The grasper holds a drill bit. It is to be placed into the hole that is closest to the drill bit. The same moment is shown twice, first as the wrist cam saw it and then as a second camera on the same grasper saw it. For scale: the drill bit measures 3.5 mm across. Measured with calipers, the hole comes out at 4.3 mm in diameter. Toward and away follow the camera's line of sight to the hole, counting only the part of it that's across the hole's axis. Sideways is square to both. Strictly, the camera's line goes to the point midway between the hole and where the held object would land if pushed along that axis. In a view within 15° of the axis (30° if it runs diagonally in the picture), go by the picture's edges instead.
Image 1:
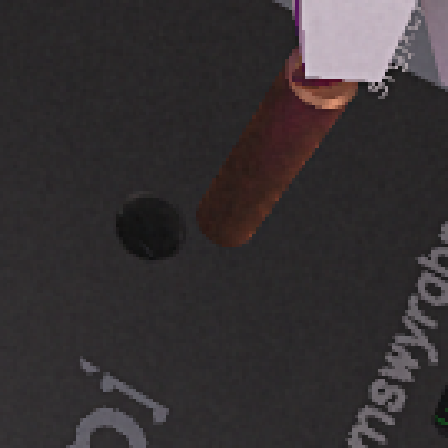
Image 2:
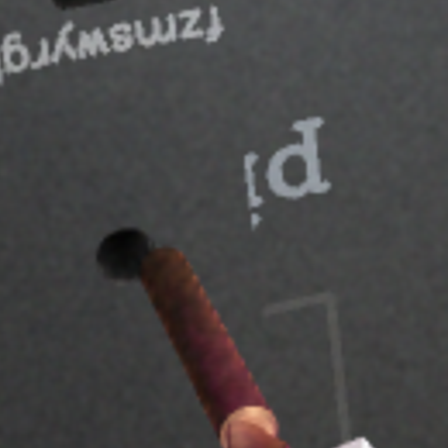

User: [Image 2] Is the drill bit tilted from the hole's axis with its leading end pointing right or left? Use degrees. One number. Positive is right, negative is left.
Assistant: 0.0
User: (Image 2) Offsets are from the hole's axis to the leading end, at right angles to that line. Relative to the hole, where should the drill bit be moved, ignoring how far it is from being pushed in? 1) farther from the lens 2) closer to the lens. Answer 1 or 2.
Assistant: 1
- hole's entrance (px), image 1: (150, 226)
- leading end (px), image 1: (225, 219)
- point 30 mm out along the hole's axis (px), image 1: (245, 57)
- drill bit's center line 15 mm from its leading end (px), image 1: (280, 136)
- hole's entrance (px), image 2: (125, 256)
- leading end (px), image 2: (162, 268)
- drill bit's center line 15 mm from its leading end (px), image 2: (212, 363)
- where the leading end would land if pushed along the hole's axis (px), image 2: (132, 211)
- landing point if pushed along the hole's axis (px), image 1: (192, 267)
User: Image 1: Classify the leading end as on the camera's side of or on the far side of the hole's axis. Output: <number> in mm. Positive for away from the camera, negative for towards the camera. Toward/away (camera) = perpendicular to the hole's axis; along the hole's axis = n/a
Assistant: -0.8
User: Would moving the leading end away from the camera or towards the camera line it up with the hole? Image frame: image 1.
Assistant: away
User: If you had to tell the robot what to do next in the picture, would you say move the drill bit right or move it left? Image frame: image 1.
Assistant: I'd say move it left.
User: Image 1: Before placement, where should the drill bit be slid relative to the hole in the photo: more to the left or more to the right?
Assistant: It should be slid more to the left.
